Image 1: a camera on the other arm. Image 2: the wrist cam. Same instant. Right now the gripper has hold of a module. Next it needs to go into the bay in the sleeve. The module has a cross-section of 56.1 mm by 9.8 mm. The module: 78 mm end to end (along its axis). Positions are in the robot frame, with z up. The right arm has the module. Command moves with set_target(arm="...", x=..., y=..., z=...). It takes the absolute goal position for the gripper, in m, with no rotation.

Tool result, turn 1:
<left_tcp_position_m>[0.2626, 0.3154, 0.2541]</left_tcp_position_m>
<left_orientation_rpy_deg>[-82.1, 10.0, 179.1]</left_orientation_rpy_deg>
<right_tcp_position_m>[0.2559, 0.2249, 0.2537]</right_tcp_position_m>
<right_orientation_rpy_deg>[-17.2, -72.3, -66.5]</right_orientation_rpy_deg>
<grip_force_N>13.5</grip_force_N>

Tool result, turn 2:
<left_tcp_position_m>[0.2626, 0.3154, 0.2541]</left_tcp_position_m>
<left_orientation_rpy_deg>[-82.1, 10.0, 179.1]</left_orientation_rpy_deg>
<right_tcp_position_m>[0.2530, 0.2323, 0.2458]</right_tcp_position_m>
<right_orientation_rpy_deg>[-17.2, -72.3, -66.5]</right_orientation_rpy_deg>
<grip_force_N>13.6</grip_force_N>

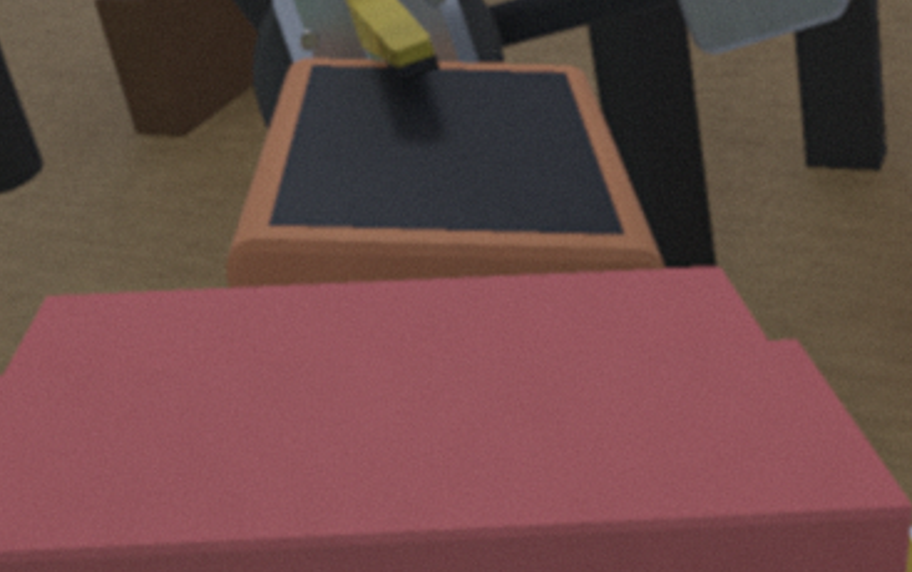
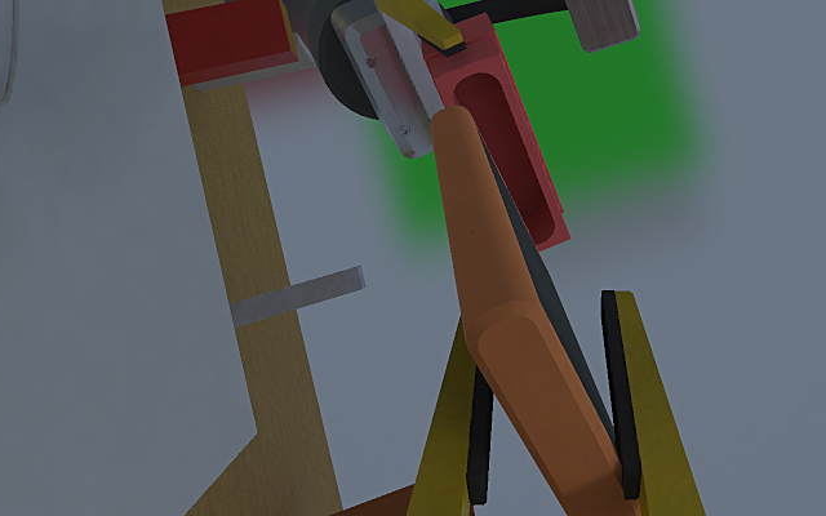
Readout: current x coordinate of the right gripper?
0.2530
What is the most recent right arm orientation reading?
[-17.2, -72.3, -66.5]
